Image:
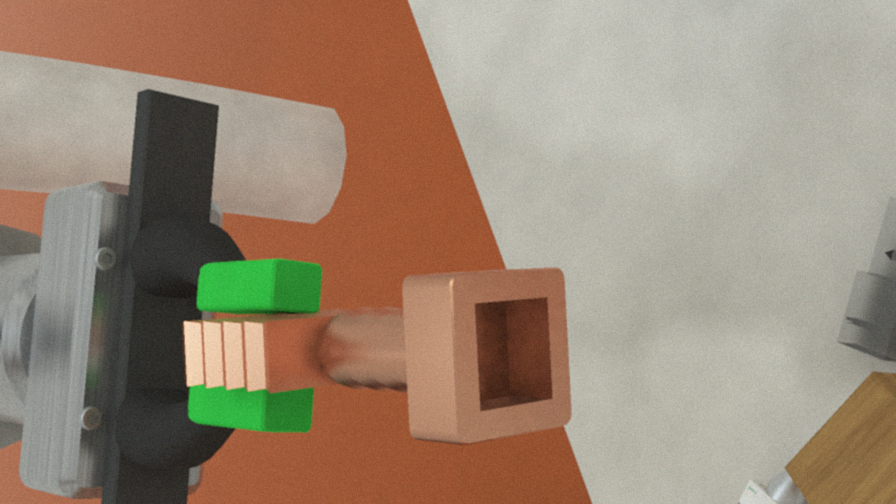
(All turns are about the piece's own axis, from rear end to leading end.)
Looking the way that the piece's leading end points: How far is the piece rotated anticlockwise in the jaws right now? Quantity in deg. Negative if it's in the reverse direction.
-9

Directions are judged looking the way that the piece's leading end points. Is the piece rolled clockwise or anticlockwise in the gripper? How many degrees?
Clockwise, 9°
